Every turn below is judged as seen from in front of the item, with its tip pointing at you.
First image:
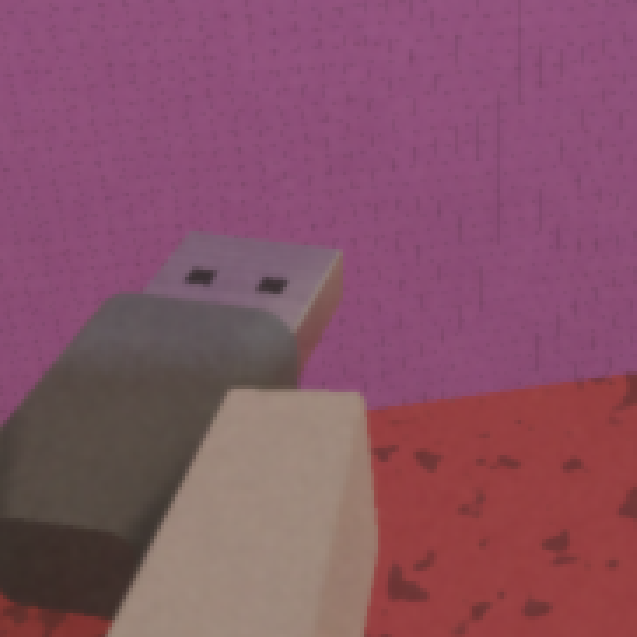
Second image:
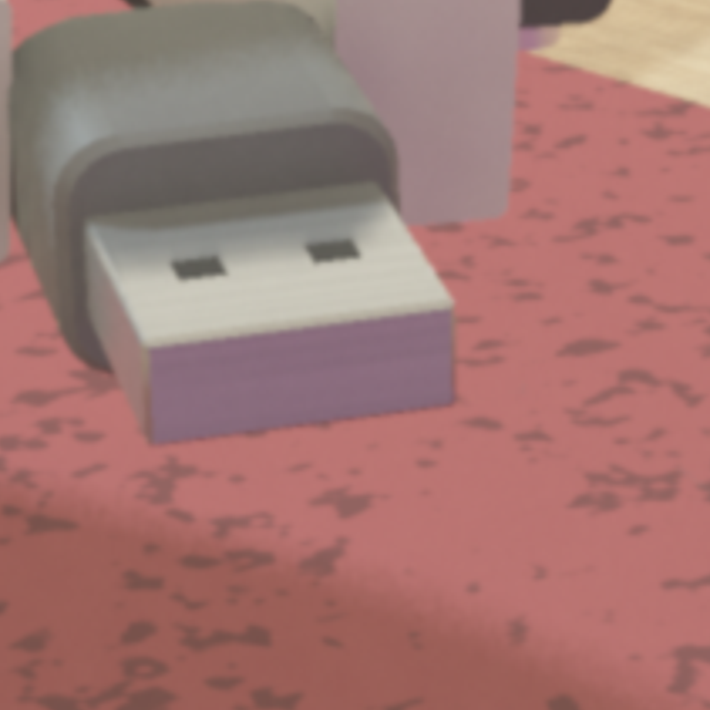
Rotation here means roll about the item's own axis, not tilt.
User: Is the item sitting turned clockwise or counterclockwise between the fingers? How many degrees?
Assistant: counterclockwise, 4.2°
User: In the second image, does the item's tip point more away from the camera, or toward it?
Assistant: toward
